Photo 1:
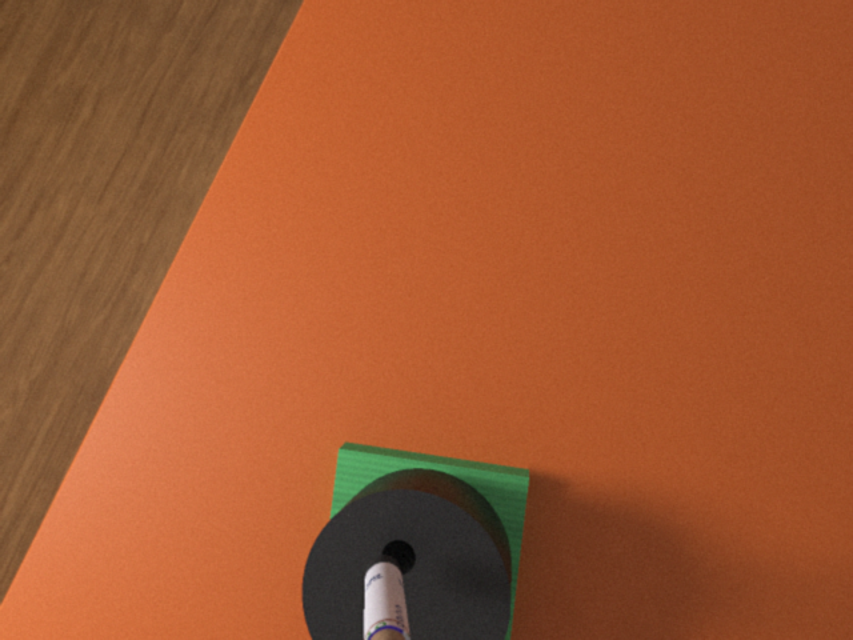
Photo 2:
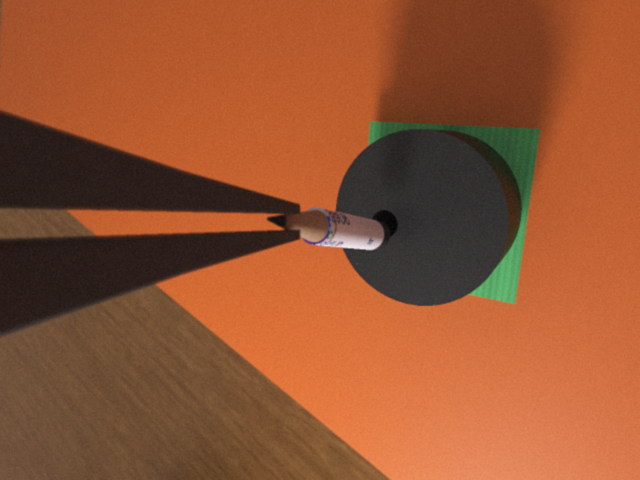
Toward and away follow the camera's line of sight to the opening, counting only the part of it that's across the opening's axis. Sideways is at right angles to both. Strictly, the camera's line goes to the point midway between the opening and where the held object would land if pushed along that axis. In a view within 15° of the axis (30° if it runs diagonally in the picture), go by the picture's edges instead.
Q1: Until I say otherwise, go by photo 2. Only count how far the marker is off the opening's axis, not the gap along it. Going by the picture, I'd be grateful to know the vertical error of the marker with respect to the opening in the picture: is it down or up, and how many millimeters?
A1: Down, 3.8 mm
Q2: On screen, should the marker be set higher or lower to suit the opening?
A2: higher
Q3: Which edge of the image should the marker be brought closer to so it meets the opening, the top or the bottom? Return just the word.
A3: top
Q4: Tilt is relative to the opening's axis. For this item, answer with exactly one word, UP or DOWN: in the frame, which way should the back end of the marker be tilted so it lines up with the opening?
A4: DOWN
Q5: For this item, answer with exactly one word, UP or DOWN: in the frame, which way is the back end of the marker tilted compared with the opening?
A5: UP
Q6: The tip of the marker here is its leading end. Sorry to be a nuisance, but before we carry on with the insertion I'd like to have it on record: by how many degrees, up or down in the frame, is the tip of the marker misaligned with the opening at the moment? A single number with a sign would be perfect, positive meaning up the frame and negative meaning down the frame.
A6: -12°
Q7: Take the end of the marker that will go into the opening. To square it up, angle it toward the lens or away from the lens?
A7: Toward the lens
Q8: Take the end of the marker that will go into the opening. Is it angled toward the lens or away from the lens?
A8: Away from the lens
